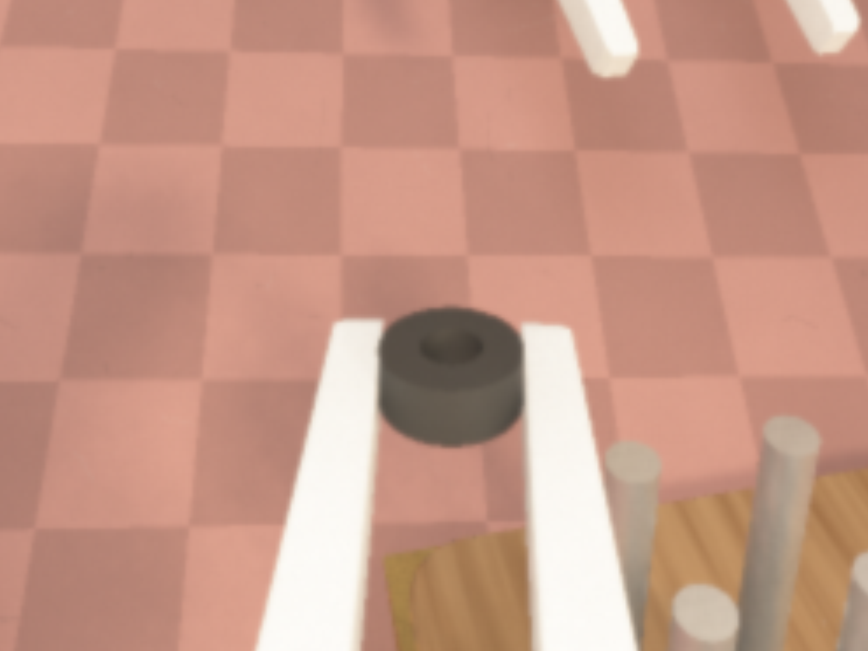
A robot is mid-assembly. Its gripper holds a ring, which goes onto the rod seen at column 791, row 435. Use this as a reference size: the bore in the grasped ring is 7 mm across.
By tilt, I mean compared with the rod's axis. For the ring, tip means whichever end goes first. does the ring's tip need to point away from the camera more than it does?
yes
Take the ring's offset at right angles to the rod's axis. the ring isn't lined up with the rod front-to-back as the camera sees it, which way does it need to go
back, away from the camera
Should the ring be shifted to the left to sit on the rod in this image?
No
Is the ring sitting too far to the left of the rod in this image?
Yes
